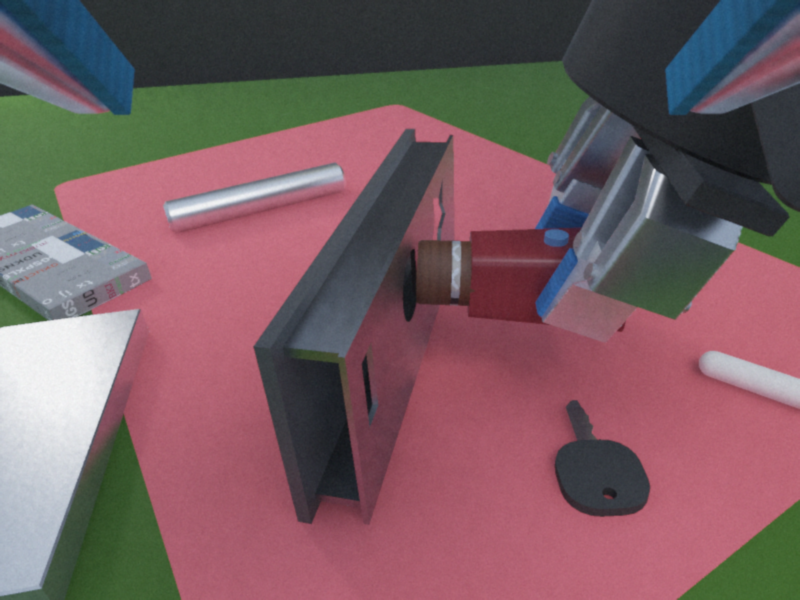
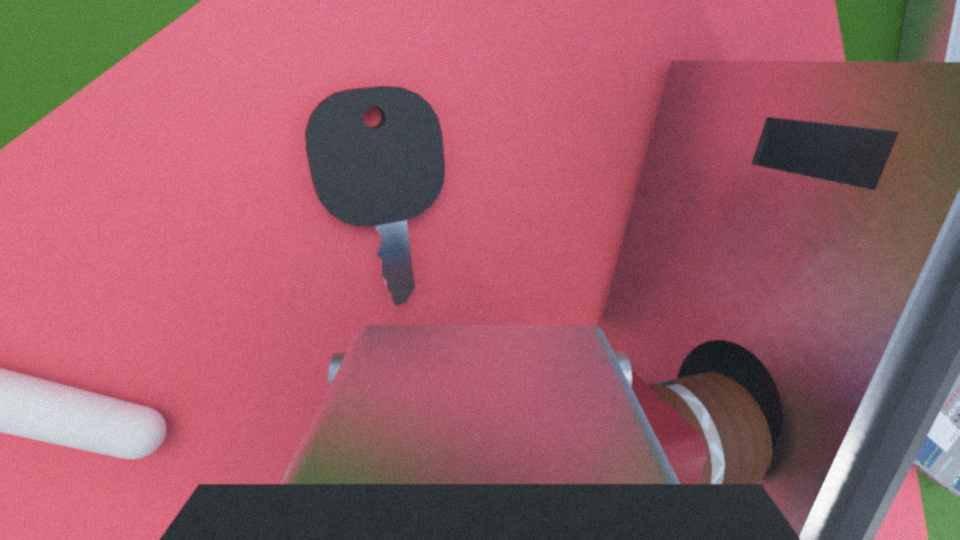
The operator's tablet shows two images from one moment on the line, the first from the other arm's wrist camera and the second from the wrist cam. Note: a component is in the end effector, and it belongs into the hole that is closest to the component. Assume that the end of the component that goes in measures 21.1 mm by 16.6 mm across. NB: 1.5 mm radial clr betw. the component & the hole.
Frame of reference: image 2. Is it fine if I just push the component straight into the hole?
Not yet. Tilt the component's rear end 5° toward the top of the picture and 9° toward the viewer, pivoting on its tip. Shift the component 4.6 mm toward the top of the picture. Then guide it straight in.
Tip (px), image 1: [417, 272]
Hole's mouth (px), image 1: [411, 285]
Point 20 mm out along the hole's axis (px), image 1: [472, 290]
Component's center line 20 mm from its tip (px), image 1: [479, 273]
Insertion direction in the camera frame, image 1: [-0.97, -0.08, 0.23]
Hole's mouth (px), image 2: [723, 402]
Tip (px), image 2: [726, 426]
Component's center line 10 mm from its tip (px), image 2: [683, 438]
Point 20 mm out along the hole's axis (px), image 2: [644, 411]
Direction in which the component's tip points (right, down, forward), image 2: [0.94, -0.11, 0.32]
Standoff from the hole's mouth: 1.5 mm
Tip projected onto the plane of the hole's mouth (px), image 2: [732, 426]
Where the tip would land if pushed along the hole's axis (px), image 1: [413, 271]

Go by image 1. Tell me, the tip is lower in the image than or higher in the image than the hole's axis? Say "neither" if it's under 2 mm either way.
Higher

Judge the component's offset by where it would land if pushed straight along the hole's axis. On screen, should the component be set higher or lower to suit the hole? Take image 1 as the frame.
lower

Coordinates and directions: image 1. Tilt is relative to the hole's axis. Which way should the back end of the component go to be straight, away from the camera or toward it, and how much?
Toward the camera, 10 degrees.

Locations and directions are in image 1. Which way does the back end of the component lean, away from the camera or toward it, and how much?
Away from the camera, 10 degrees.

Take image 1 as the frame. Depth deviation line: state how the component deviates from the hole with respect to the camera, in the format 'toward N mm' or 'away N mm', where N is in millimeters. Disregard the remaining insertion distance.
away 0.8 mm

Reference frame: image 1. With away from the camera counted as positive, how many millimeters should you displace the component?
-0.8 mm
